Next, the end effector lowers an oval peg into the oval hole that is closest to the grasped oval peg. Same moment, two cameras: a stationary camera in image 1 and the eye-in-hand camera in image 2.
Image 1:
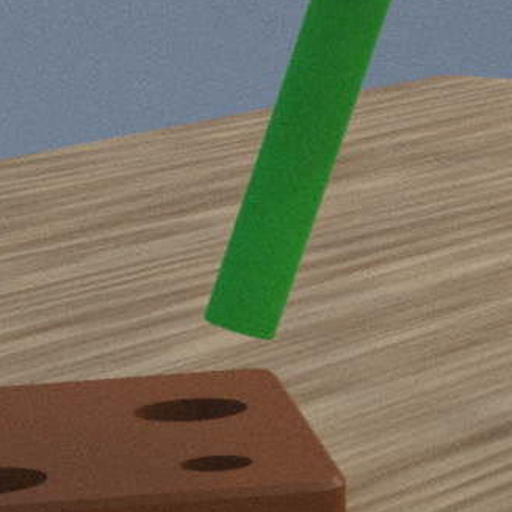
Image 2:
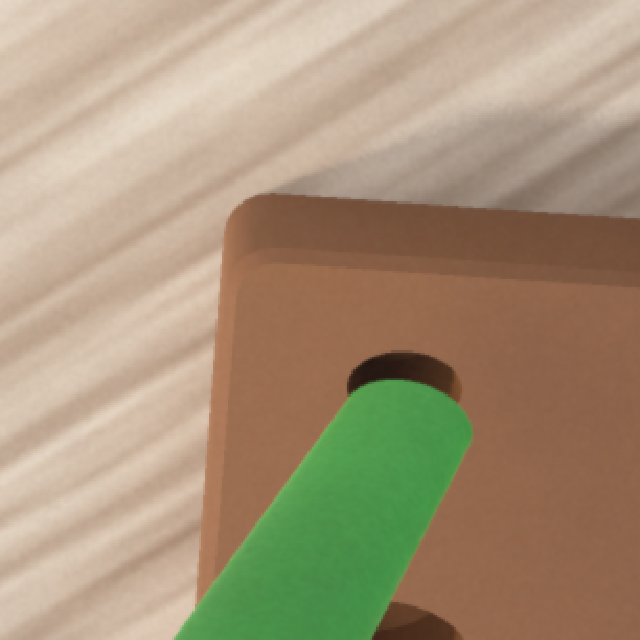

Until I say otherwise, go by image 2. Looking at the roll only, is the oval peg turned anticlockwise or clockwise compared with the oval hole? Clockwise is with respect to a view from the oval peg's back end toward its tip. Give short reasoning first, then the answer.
Across its tip, its midline runs from (344, 412) to (471, 435)
Matched to the oval hole, that would run from (345, 409) to (471, 437)
So it's rolled about 2° anticlockwise
Answer: anticlockwise
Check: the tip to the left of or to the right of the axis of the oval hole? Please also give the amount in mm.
left, 0.6 mm
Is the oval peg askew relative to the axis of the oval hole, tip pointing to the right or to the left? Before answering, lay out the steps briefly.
Tip at (407, 423)
30 mm back along its center line: (318, 567)
If it were straight, that would be at (451, 597)
The difference has a component of 121.7 px to the left
At about 12.66 px/mm, that's 121.7 / 12.66 = 9.6 mm
Its back end leans asin(9.6 / 30) = 19° that way, so its tip points to the right
Answer: right
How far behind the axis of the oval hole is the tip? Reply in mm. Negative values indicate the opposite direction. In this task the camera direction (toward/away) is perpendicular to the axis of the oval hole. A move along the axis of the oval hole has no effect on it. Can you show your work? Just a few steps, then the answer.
Image 2: tip at (407, 423), oval hole at (404, 388)
Image 1: tip at (238, 327), oval hole at (216, 463)
Let g be the gap along the axis, d the offset away from image 2's camera, and s the offset to the right in image 2
s ≈ -0.6 mm
In image 2 it looks 3.2 mm out along the axis: 0.43 g + 0.9 d = 3.2
In image 1 it looks 22.7 mm out along the axis: 0.95 g + 0.28 d - 0.14 s = 22.7
Solving: g = 26.5 mm, d = -9.1 mm
Answer: -9.1
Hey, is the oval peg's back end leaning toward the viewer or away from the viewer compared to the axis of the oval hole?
toward
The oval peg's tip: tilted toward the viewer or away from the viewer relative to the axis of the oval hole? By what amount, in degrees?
away, 8 degrees
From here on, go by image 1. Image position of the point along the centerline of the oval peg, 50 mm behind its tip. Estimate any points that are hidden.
(337, 40)
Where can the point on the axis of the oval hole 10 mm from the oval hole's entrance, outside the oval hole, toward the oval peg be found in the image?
(214, 409)
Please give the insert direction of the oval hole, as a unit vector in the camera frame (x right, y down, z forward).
[0.05, 0.95, 0.30]
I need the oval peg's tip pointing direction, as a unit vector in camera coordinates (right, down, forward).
[-0.30, 0.91, 0.28]
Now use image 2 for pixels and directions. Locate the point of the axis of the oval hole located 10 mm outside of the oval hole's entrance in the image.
(415, 429)
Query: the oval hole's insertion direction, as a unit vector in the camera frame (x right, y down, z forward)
[0.00, -0.20, 0.98]
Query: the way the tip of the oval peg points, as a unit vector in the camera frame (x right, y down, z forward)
[0.34, -0.14, 0.93]
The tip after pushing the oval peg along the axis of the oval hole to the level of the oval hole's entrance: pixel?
(380, 315)
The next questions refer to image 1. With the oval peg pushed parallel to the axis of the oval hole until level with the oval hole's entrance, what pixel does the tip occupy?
(243, 476)
